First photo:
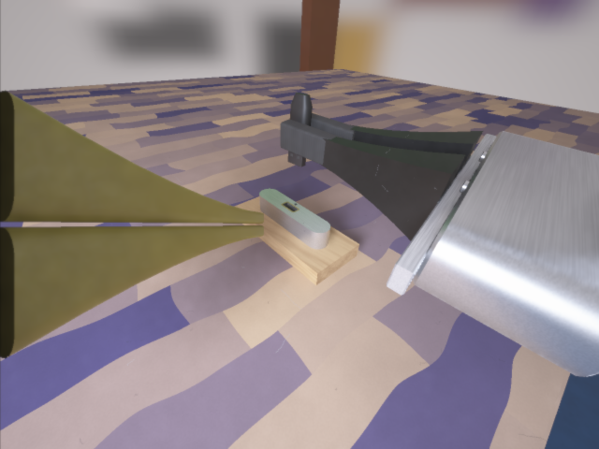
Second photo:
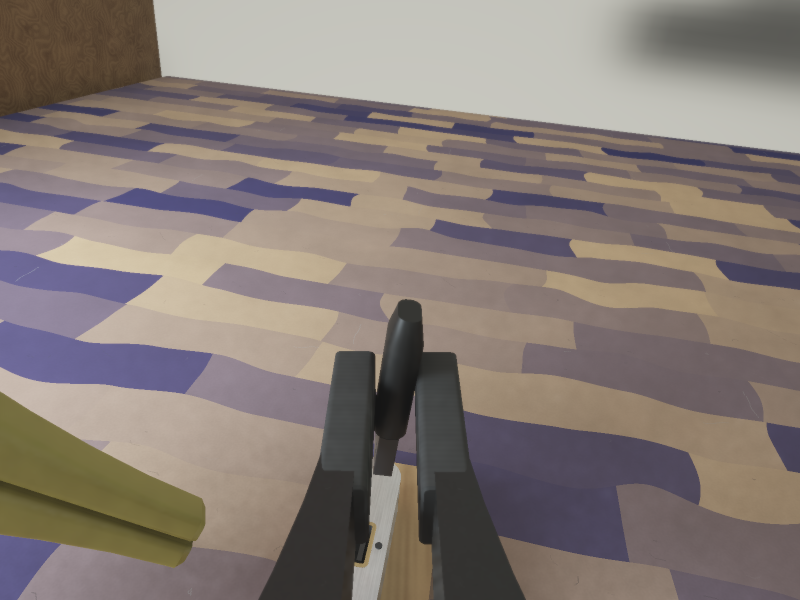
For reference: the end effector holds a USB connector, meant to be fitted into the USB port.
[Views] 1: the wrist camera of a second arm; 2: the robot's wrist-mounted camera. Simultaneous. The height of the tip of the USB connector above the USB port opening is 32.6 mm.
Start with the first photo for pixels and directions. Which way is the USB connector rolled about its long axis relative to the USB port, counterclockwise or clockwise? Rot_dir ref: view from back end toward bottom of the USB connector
Counterclockwise
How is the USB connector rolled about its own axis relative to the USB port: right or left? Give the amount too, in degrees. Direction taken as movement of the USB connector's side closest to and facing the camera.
Right, 9°
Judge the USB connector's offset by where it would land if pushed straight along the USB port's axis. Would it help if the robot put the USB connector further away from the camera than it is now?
No
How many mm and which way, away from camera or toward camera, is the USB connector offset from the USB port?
2.7 mm away from the camera.
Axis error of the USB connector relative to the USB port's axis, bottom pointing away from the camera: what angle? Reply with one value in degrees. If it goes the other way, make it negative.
-3
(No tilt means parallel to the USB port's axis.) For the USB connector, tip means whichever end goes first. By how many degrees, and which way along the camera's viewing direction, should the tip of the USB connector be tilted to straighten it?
3° away from the camera
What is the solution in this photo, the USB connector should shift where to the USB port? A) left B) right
A
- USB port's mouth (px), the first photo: (290, 206)
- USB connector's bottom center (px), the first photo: (296, 163)
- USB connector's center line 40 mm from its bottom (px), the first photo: (302, 98)
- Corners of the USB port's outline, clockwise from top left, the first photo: (282, 204), (287, 202), (298, 209), (293, 211)
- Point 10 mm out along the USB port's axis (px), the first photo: (290, 195)
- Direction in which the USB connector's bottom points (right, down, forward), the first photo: [-0.09, 0.82, 0.56]
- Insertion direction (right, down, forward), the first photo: [-0.04, 0.80, 0.60]
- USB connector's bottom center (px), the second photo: (382, 457)
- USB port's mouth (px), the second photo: (359, 542)
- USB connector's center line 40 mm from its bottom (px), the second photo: (408, 319)
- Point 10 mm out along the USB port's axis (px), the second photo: (361, 517)
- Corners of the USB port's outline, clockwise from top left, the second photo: (355, 522), (372, 525), (363, 564), (345, 560)
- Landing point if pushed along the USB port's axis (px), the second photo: (375, 546)
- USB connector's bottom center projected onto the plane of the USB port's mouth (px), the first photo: (294, 205)
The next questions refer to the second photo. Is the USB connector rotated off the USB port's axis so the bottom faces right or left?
Left
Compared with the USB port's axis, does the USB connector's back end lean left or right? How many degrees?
Right, 4°
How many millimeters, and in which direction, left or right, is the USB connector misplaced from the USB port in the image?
4.3 mm, right
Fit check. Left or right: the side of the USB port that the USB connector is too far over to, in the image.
Right
